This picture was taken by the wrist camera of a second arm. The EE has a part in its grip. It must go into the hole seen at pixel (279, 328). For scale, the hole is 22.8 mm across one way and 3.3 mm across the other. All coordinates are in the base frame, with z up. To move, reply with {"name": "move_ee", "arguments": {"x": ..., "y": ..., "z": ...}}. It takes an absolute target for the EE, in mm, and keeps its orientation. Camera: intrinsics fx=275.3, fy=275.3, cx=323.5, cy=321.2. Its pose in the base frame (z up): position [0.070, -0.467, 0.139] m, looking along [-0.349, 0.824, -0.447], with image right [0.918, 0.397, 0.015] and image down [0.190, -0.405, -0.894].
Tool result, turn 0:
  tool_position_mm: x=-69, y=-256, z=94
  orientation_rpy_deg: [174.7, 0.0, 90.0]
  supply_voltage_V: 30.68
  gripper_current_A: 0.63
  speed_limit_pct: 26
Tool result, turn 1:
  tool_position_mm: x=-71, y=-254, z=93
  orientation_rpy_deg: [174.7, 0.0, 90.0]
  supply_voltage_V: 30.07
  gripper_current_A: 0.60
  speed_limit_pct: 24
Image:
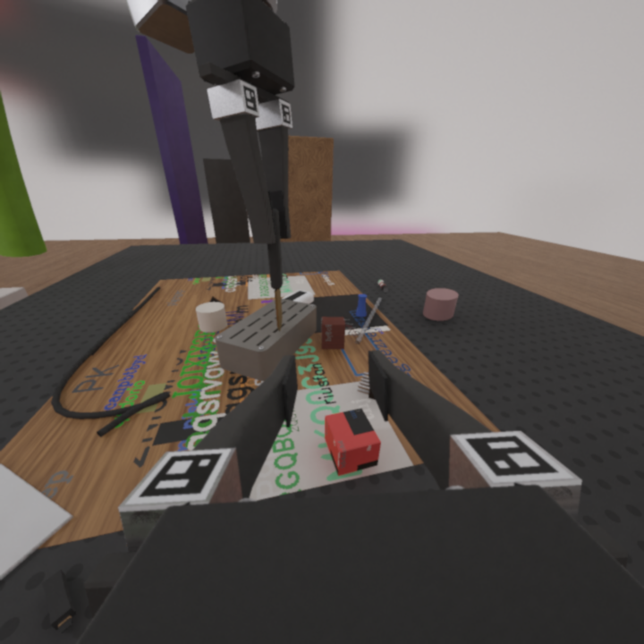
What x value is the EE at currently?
-71 mm
